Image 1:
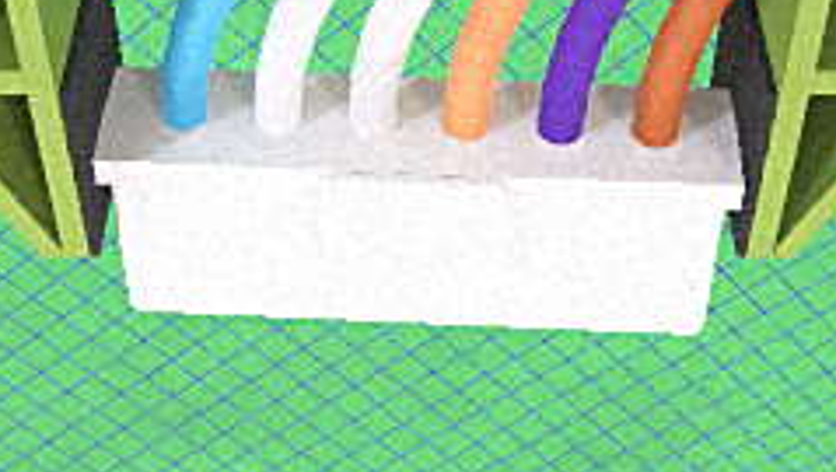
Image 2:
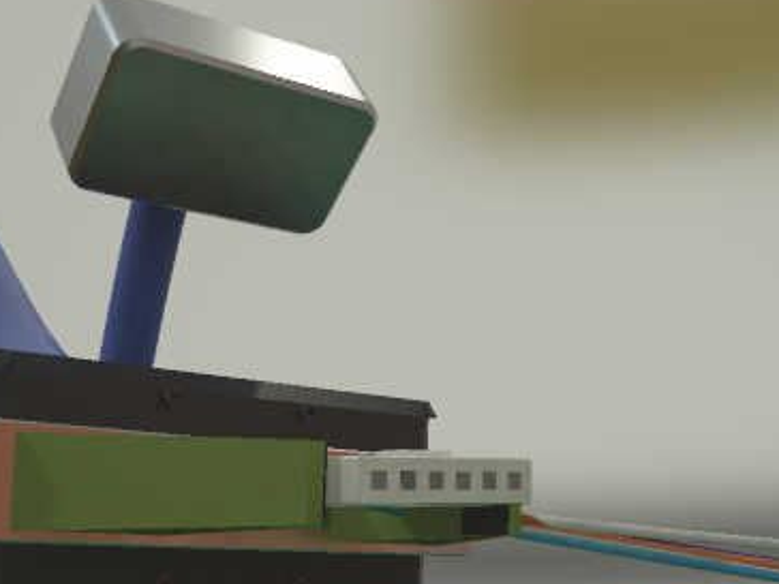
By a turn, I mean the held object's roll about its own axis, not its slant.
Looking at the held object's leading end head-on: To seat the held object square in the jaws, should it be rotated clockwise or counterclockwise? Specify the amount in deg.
clockwise, 3°
